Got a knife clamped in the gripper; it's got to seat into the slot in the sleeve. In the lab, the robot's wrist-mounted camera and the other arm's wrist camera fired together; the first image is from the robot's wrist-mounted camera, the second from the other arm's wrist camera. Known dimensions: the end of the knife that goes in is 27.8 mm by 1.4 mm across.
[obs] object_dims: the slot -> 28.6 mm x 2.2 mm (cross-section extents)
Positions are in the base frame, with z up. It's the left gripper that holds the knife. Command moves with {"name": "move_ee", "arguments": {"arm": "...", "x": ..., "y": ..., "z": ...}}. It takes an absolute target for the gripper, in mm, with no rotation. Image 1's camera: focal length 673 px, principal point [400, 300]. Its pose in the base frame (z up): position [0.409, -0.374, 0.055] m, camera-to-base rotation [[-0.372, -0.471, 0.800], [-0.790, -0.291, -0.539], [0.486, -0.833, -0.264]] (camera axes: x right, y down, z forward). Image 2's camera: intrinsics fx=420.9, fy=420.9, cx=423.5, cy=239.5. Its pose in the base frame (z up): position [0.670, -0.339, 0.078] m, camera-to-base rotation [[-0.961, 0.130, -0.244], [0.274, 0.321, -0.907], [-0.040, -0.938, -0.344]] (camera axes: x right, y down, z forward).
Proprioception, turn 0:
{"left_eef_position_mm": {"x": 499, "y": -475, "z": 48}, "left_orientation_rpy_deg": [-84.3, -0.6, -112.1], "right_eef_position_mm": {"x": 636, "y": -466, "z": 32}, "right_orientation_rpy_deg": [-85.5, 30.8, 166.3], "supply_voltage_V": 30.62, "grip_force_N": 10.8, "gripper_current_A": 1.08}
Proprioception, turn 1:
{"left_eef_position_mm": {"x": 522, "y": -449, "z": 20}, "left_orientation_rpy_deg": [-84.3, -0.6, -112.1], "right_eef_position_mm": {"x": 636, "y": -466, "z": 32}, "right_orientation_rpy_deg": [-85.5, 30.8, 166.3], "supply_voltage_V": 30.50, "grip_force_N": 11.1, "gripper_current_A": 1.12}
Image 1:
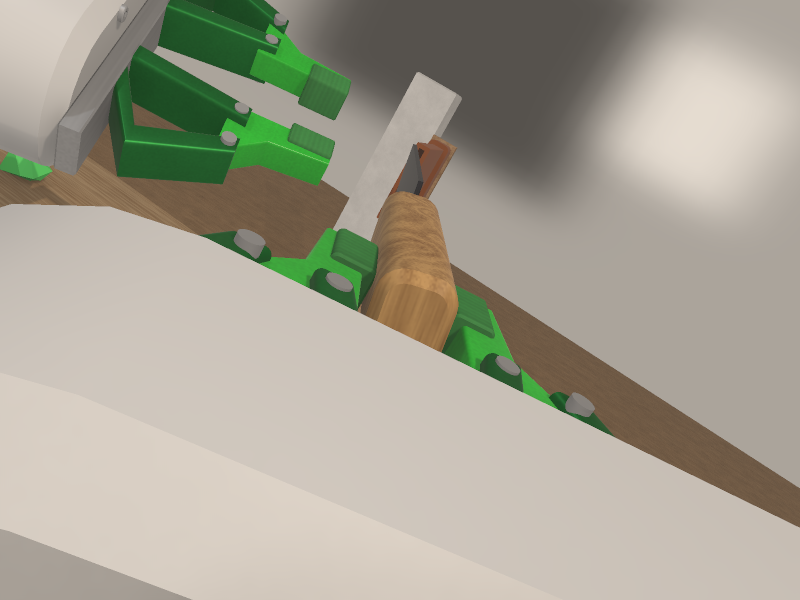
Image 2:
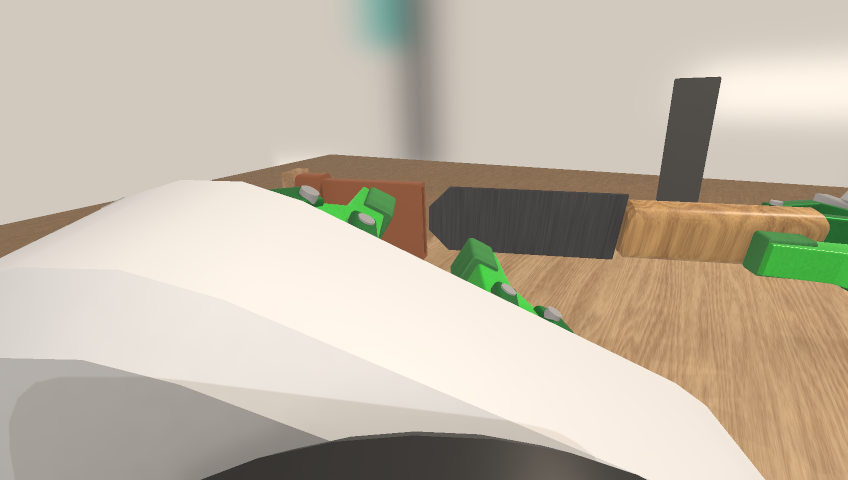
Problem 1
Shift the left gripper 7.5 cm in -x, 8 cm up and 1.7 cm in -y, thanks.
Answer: {"name": "move_ee", "arguments": {"arm": "left", "x": 447, "y": -466, "z": 100}}
